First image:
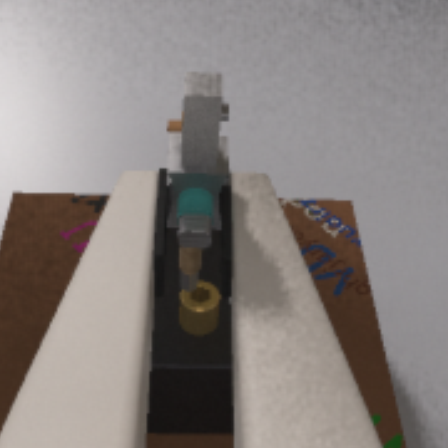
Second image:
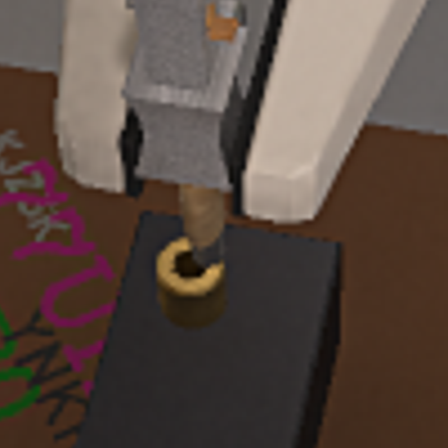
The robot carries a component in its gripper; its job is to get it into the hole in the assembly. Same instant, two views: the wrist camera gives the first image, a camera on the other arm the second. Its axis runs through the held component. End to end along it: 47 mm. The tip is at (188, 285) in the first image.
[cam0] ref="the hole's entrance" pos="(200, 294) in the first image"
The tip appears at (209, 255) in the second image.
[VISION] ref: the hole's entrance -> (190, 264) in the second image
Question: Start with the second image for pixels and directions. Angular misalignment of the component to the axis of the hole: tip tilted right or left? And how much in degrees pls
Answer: 1 degree right
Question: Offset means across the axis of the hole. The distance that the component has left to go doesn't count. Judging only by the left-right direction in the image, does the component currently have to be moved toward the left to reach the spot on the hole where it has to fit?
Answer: Yes
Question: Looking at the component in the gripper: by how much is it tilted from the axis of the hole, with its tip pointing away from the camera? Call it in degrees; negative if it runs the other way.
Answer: -1
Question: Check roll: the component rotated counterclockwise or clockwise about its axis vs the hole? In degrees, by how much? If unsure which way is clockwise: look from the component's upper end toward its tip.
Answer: Unclear from this view: somewhere between 13 degrees clockwise and 24 degrees counterclockwise. A closer look or another angle would help.
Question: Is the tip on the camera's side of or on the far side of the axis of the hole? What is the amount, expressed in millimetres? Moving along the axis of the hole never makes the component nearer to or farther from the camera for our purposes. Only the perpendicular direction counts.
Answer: 0.8 mm to the camera's side
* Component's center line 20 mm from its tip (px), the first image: (194, 209)
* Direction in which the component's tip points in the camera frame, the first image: [-0.06, 0.78, 0.63]
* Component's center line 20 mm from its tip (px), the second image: (195, 144)
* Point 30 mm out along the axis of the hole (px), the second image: (171, 95)
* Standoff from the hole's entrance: 2.6 mm
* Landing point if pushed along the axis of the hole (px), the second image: (210, 268)
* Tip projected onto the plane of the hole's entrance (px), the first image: (188, 294)
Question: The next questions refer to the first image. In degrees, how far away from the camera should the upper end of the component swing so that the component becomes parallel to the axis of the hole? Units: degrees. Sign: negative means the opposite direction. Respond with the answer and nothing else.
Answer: 0
